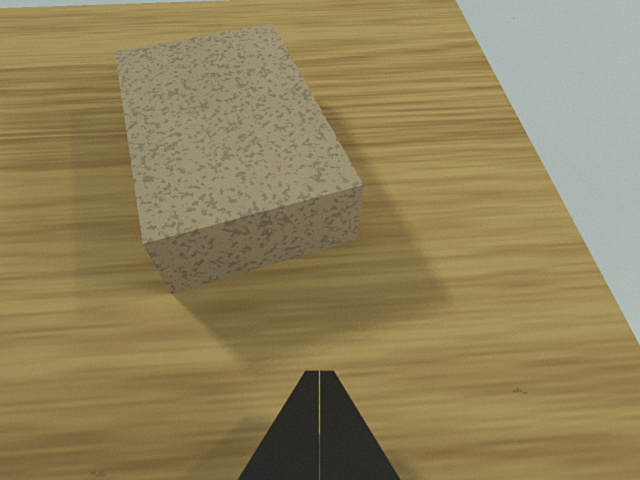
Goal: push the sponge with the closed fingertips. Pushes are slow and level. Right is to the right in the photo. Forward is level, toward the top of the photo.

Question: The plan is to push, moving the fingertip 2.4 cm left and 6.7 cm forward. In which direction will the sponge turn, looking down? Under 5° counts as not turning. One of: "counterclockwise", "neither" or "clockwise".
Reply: neither

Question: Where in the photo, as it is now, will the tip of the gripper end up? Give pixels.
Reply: (253, 208)

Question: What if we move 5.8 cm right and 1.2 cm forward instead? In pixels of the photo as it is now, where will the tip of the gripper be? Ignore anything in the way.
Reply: (521, 357)

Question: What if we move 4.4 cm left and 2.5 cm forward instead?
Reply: (175, 316)

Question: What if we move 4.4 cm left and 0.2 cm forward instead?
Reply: (157, 393)

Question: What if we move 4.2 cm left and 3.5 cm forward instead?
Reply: (187, 285)

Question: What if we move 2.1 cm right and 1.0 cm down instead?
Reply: (390, 410)
